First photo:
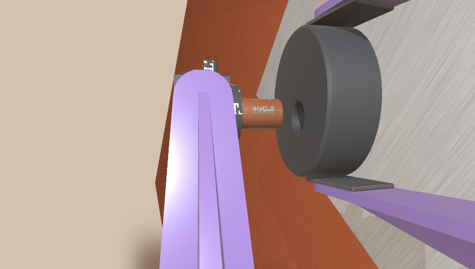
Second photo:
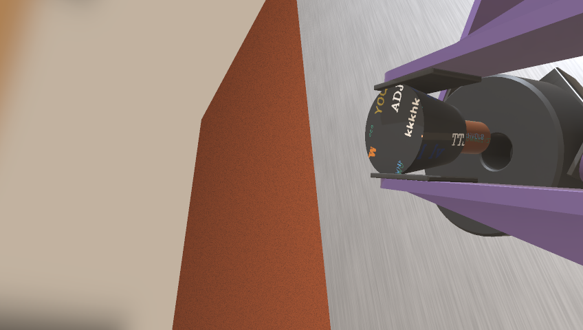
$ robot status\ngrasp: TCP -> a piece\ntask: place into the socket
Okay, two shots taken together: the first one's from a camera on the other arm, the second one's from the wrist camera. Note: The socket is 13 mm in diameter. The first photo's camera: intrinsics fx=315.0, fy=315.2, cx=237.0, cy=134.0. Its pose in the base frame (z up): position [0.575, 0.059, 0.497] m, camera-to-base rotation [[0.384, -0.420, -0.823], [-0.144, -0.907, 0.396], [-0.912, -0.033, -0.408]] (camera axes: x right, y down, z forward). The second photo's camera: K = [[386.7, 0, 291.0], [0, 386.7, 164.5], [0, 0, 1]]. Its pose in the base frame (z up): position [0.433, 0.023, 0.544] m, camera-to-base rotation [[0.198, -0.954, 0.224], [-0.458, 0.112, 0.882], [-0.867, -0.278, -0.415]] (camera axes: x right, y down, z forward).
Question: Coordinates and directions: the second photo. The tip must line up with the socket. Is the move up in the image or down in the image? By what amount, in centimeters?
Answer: 0.44 cm down
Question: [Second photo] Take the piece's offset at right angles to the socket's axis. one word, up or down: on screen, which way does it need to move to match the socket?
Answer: down
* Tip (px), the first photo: (278, 114)
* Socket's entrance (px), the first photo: (297, 117)
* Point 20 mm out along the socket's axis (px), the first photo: (248, 117)
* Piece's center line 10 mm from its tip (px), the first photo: (253, 113)
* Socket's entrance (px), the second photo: (495, 152)
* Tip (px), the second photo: (477, 138)
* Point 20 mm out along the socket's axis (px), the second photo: (453, 148)
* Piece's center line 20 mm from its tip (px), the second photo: (433, 134)
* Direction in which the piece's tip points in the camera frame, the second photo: [0.92, 0.04, 0.39]
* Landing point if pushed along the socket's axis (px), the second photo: (496, 139)
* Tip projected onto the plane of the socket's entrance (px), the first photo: (301, 114)
